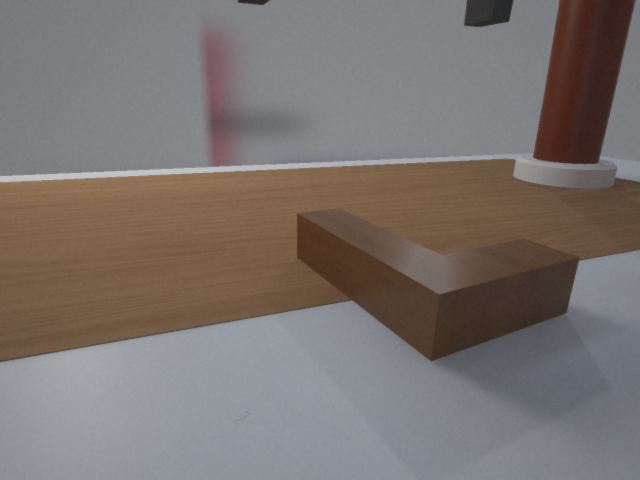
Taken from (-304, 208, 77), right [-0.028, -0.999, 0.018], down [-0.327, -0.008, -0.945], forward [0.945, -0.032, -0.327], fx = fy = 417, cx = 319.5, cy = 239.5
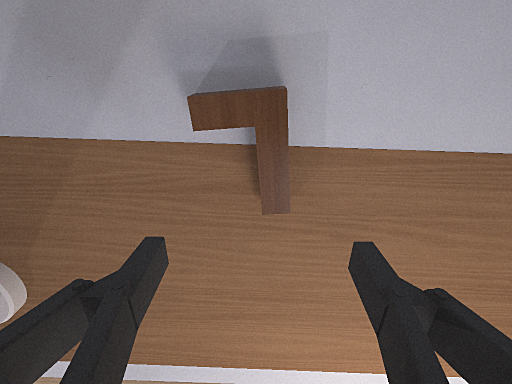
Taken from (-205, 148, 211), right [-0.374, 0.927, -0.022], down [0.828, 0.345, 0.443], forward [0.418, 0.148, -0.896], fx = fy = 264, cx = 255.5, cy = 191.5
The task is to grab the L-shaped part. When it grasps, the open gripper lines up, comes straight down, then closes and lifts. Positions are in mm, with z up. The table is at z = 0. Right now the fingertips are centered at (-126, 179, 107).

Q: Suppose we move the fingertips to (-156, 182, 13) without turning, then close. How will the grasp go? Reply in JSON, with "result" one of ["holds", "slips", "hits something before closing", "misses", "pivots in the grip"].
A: {"result": "holds"}

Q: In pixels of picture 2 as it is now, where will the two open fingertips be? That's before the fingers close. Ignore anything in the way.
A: (218, 145) and (337, 147)

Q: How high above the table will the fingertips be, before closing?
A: 13 mm
